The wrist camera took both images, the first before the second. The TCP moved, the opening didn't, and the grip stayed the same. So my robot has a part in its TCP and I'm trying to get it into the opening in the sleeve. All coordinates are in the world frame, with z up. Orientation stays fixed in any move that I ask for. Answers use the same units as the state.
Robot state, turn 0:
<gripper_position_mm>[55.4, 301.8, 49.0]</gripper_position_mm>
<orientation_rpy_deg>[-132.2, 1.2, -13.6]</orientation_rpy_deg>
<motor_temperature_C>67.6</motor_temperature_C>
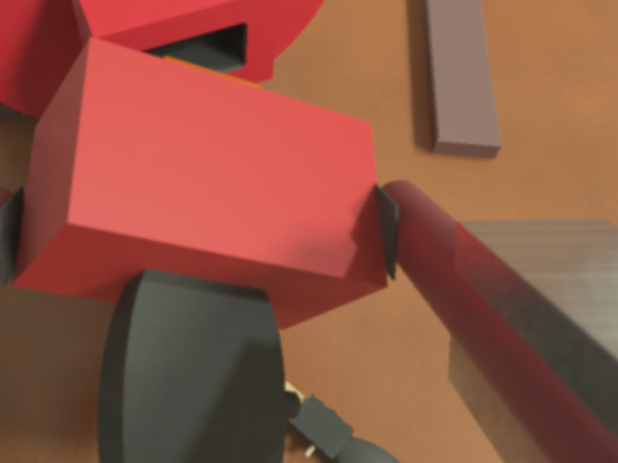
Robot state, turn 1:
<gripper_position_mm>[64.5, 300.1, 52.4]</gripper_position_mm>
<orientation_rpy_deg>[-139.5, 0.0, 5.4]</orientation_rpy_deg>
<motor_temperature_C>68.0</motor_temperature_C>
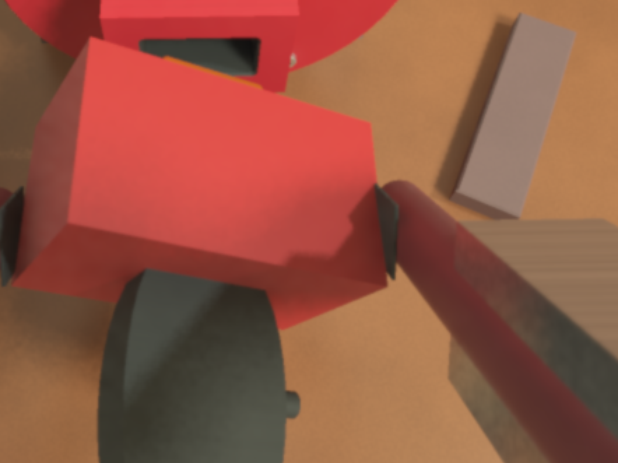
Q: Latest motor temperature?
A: 68.0 C
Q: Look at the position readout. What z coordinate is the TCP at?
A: 52.4 mm
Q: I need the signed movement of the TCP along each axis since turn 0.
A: [9.1, -1.7, 3.4]
